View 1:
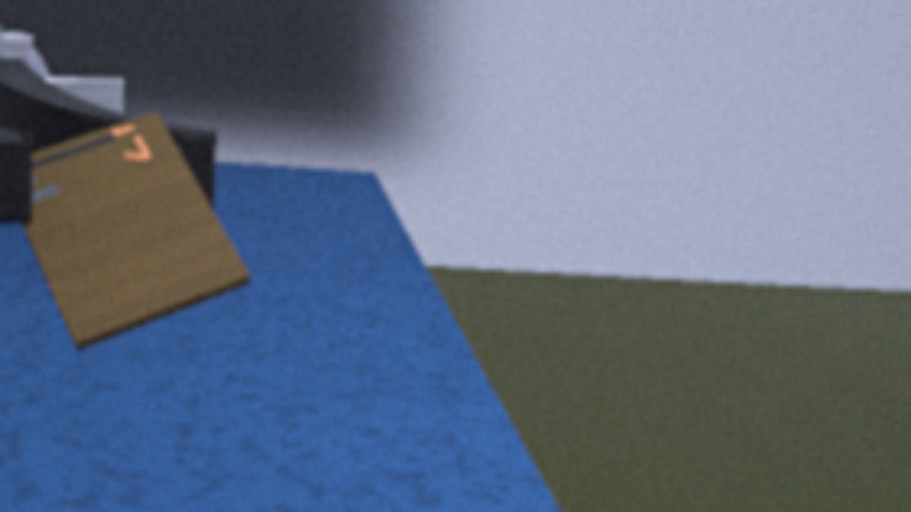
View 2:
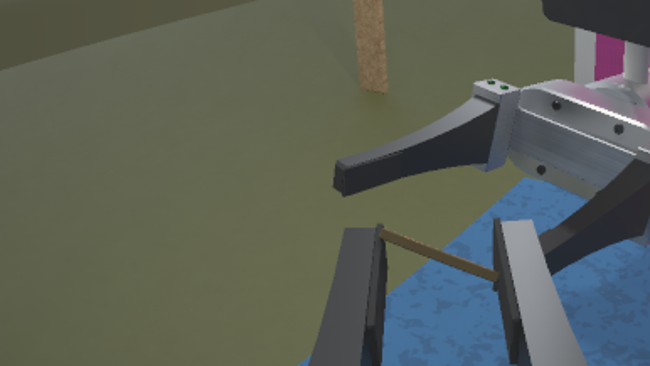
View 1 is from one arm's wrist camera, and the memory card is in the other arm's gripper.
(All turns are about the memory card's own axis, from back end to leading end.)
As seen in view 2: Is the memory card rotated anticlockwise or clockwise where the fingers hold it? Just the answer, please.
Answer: clockwise
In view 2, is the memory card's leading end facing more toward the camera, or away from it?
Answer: away
